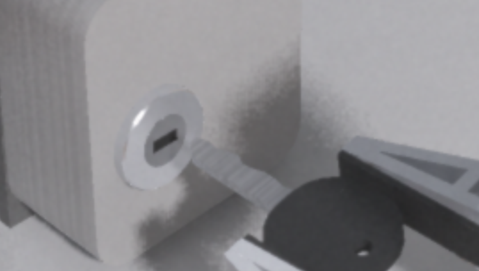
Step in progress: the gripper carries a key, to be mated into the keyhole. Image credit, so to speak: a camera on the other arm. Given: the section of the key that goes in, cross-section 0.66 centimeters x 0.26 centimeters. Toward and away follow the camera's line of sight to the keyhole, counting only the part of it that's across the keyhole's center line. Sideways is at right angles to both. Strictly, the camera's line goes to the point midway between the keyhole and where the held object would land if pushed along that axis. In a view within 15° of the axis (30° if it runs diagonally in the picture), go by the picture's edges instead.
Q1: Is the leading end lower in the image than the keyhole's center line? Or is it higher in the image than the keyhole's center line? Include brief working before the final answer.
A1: Leading end at (194, 144), keyhole at (165, 140)
Gap along the axis ≈ 9.6 mm
Pushed straight in, it lands at (164, 126)
Its miss has a component of 11.9 px up in the image
Scale that way ≈ 4.64 px/mm
Offset = 11.9 / 4.64 = 2.6 mm
Answer: Higher
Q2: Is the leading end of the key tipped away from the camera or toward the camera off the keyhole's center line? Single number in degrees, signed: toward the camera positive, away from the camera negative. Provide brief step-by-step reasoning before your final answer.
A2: Leading end at (194, 144)
50 mm back along its center line: (367, 256)
If it were straight, that would be at (371, 253)
The difference has a component of 2.4 px toward the camera
At about 2.54 px/mm, that's 2.4 / 2.54 = 0.9 mm
Its tail end leans asin(0.9 / 50) = 1° that way, so its leading end points away from the camera
Answer: -1
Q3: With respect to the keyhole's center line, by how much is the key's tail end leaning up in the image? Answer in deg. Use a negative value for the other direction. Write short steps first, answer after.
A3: Leading end at (194, 144)
50 mm back along its center line: (367, 256)
If it were straight, that would be at (371, 253)
The difference has a component of 4.2 px down in the image
At about 5.35 px/mm, that's 4.2 / 5.35 = 0.8 mm
Its tail end leans asin(0.8 / 50) = 1° that way, so its leading end points up in the image
Answer: -1
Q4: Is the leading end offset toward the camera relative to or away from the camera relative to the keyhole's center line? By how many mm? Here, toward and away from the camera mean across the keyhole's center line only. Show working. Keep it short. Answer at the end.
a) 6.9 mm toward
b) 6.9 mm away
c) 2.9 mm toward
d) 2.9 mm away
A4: Leading end at (194, 144), keyhole at (165, 140)
Gap along the axis ≈ 9.6 mm
Pushed straight in, it lands at (164, 126)
Its miss has a component of 8.2 px toward the camera
Scale that way ≈ 2.79 px/mm
Offset = 8.2 / 2.79 = 2.9 mm
Answer: c
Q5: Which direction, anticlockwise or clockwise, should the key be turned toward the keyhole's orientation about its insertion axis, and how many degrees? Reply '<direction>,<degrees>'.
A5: clockwise,9
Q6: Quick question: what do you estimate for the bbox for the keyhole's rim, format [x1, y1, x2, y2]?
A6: [152, 127, 177, 153]
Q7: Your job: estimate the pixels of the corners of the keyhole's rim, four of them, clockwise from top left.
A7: (152, 141), (177, 127), (177, 139), (153, 153)
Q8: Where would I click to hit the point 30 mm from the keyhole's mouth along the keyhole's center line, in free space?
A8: (261, 201)
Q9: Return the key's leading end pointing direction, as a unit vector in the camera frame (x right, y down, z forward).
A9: [-0.70, -0.27, 0.66]
